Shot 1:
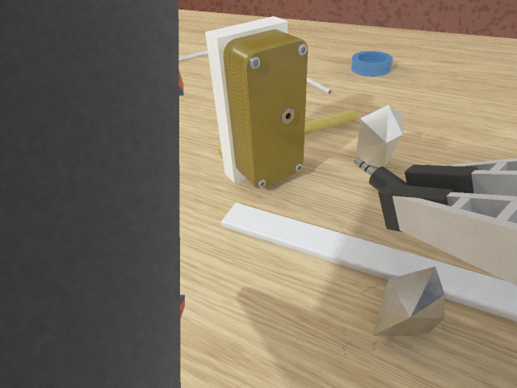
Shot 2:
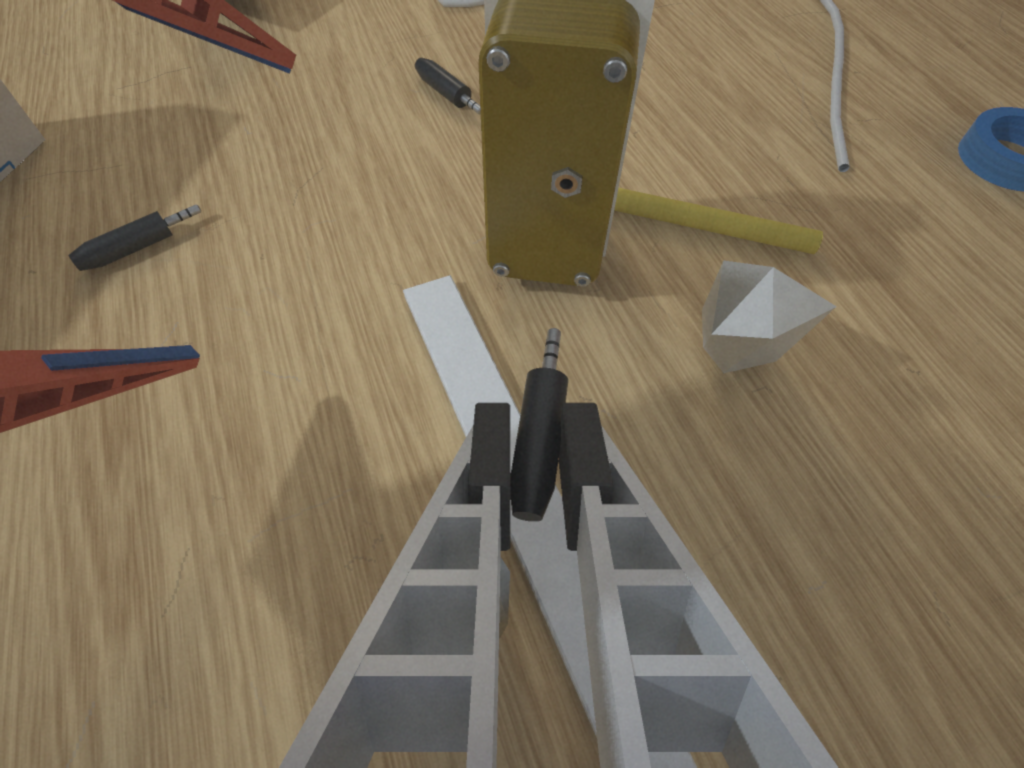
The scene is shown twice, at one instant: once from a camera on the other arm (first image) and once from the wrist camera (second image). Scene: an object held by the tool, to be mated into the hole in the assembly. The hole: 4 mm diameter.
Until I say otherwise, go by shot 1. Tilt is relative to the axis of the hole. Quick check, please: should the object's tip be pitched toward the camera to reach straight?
No
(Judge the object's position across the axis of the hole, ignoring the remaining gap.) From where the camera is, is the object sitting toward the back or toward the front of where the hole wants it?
back
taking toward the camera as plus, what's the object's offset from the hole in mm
-3.8 mm
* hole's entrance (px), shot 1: (288, 116)
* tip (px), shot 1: (355, 160)
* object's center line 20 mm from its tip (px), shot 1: (386, 183)
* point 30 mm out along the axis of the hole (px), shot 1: (322, 138)
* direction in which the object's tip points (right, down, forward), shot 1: [-0.53, -0.58, 0.62]
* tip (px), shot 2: (554, 330)
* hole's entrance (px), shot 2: (566, 184)
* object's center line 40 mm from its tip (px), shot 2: (532, 479)
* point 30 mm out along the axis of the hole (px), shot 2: (554, 258)
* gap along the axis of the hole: 52.2 mm
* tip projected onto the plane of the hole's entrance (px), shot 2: (575, 192)
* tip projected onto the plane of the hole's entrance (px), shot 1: (292, 118)
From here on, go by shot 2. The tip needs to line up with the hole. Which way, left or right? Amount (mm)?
left, 2.9 mm
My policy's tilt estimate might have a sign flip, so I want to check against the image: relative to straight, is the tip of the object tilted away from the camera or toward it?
The tip is tilted toward the camera.
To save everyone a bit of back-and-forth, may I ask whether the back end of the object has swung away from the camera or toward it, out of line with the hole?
Away
